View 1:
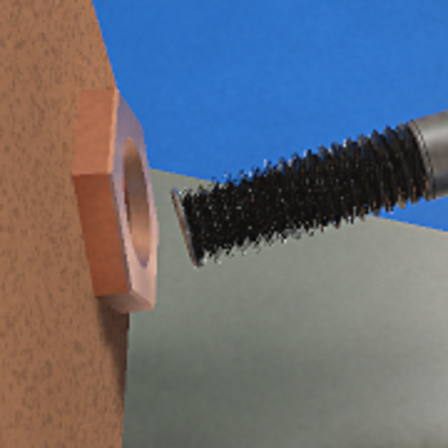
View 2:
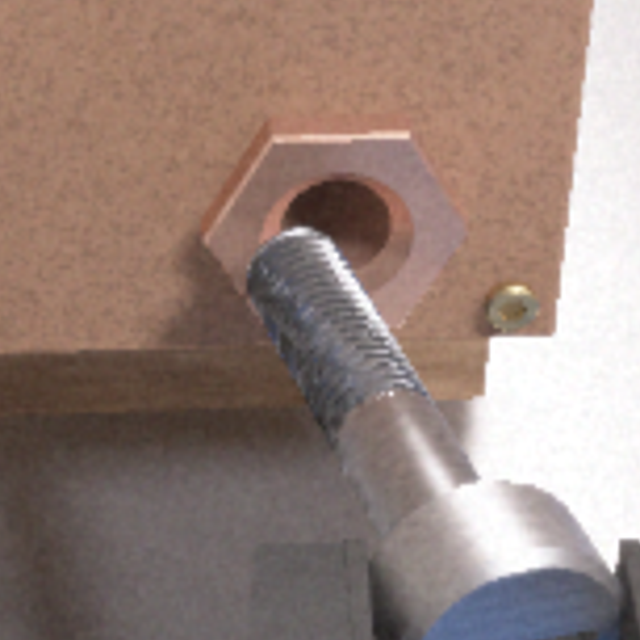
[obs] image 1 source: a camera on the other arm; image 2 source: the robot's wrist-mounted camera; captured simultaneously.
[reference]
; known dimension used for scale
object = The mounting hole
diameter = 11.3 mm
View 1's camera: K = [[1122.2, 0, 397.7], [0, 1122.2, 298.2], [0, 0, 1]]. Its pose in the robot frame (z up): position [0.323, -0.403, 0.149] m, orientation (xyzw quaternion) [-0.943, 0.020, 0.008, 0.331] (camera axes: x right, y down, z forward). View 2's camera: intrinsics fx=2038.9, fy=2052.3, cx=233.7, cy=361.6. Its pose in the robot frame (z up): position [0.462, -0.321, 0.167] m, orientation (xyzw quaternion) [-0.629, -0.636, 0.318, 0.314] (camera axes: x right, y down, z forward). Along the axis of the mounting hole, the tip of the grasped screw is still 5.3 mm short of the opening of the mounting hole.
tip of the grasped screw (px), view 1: (182, 229)
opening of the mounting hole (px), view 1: (137, 202)
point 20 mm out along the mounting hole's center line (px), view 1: (309, 186)
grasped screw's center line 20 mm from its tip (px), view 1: (350, 180)
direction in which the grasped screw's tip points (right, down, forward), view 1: [-0.95, 0.29, -0.14]
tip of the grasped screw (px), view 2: (292, 270)
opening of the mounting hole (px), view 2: (337, 238)
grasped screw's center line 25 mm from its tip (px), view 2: (376, 414)
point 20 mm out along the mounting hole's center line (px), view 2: (359, 359)
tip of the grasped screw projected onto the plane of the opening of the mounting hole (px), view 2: (288, 240)
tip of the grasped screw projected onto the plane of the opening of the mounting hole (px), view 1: (135, 234)
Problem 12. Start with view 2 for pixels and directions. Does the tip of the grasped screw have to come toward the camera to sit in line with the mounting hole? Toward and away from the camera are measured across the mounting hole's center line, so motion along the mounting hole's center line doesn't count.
no
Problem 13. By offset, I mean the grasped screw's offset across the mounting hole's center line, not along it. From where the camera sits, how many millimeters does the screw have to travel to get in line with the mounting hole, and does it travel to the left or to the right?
4.9 mm, to the right
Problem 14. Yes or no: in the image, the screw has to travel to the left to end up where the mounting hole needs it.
No
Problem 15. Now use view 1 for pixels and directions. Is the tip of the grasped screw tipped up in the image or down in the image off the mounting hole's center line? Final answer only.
down
